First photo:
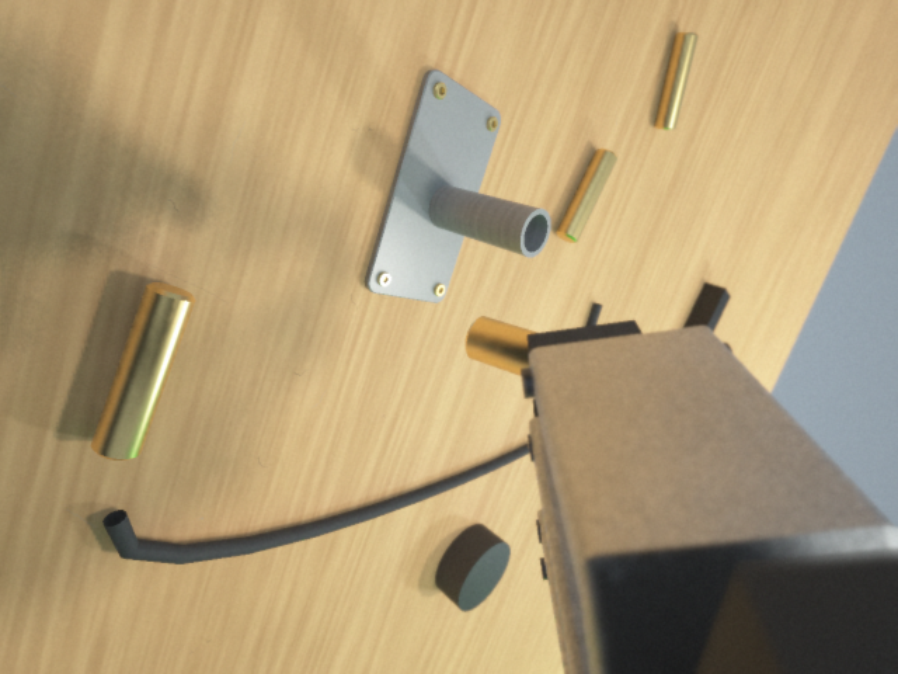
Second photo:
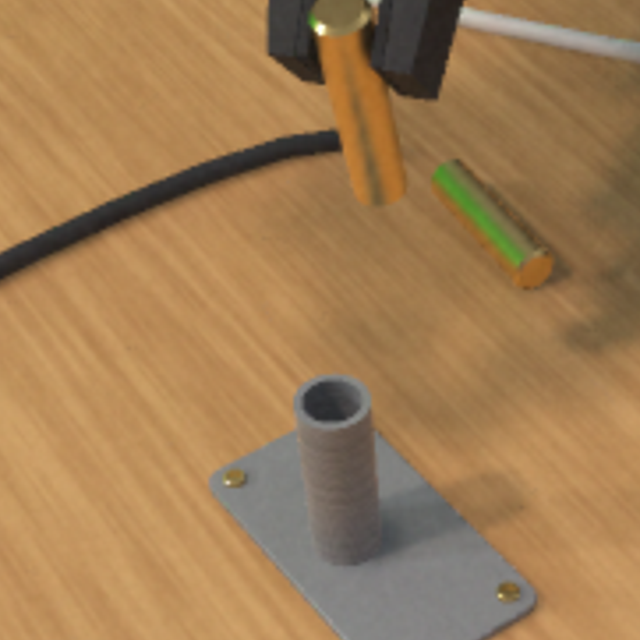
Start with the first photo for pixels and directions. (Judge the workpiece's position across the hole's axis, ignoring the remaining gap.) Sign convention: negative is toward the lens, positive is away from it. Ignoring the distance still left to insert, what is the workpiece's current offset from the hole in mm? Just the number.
-31.5

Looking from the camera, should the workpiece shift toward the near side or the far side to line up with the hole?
Far side

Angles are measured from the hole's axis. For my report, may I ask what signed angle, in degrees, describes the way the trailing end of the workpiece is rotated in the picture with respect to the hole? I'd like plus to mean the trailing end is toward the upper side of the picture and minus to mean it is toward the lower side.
+5.4°

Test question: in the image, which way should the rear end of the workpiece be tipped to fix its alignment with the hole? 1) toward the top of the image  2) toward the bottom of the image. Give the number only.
2

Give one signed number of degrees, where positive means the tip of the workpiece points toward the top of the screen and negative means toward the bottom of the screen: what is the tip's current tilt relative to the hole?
-5.4

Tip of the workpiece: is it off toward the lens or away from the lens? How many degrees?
Toward the lens, 11.4°

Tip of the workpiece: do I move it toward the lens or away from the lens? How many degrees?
Away from the lens, 11.4°

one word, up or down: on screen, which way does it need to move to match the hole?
up

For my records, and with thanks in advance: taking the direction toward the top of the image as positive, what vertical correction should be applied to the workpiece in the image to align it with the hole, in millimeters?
+31.7 mm

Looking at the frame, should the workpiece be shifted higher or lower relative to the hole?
Higher
